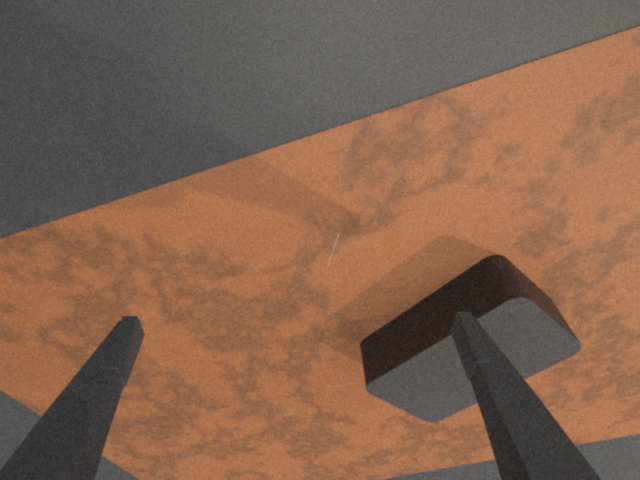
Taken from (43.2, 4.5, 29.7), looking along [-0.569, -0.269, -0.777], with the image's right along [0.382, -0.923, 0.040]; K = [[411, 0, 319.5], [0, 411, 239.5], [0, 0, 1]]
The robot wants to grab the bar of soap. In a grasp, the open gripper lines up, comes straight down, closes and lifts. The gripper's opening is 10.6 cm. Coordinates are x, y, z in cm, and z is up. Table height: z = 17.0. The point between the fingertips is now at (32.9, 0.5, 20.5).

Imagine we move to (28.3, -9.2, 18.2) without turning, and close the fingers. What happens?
It slips out as the fingers close.
